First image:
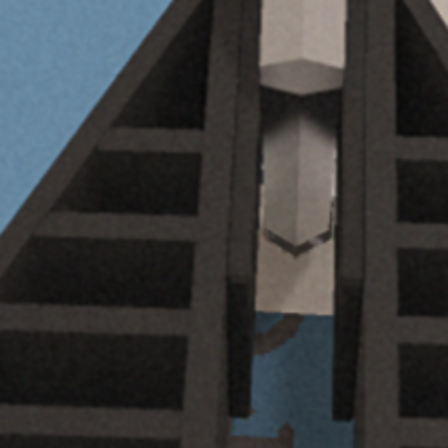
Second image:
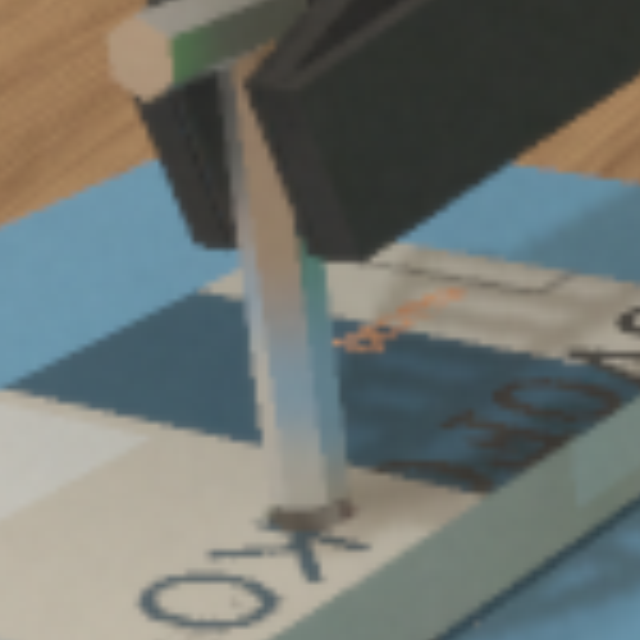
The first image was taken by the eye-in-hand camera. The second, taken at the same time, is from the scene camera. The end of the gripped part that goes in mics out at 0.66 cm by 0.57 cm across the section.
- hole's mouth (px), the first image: [297, 217]
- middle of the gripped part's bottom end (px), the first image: [297, 212]
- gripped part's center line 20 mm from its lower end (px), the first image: [299, 134]
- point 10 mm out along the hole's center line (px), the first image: [293, 181]
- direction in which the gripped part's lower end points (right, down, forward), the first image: [0.00, 0.29, 0.96]
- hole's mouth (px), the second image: [312, 512]
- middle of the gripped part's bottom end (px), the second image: [310, 498]
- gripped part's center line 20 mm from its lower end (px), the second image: [282, 262]
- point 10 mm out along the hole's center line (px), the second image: [302, 396]
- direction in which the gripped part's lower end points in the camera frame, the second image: [0.09, 0.94, 0.32]
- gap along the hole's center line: 1.2 mm
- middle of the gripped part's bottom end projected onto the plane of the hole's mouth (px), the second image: [311, 512]
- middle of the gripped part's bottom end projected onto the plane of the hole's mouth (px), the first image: [297, 216]
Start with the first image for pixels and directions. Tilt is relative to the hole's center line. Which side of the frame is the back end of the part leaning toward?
Right
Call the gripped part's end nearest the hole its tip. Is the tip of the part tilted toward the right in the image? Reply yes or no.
no
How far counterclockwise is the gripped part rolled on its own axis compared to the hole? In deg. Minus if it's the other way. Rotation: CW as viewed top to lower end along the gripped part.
2
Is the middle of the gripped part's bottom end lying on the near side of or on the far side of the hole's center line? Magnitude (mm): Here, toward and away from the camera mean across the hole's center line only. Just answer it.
0.1 mm to the far side
